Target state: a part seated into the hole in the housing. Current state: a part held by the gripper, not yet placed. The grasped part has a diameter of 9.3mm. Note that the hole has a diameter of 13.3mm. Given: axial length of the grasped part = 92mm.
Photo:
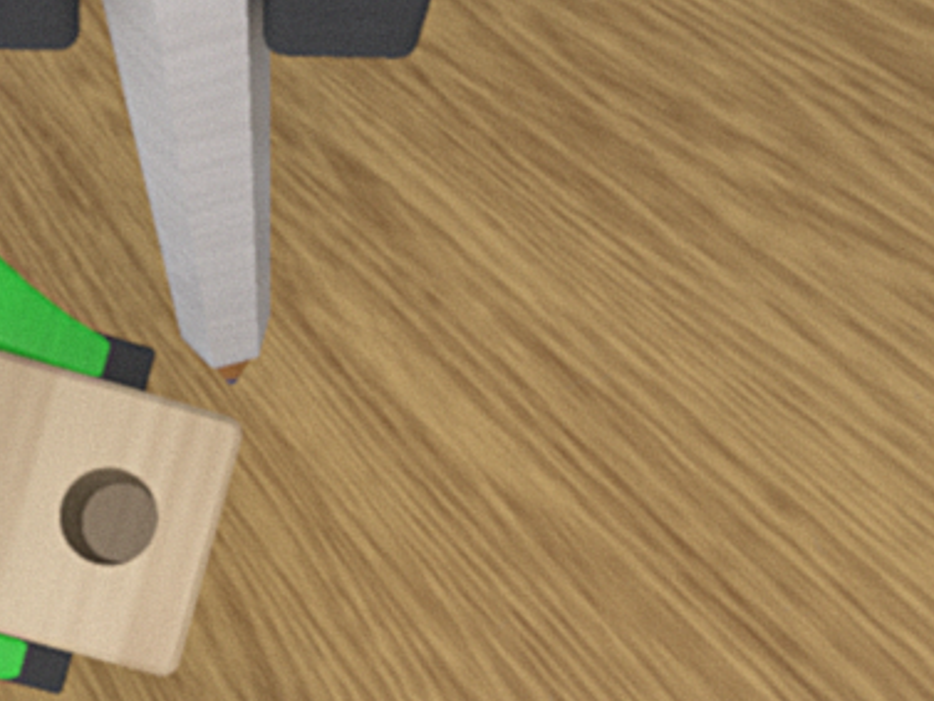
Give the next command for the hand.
Tilt the part's rear end 5 degrees right and 9 degrees down in the image, pivoting on its leading end. Move the part 16 mm left and 16 mm down in the image. Then slide it straight in.

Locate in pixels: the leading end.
x=232, y=380

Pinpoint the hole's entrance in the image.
x=108, y=516

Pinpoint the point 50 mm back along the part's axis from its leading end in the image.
x=208, y=174

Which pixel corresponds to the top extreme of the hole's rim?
x=108, y=467

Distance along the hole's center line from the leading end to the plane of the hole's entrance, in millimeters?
Hard to tell when looking along the axis: roughly 5 to 20 mm. A side view would help.

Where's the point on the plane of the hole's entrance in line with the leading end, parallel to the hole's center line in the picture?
x=224, y=400

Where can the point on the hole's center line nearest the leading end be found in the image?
x=99, y=512
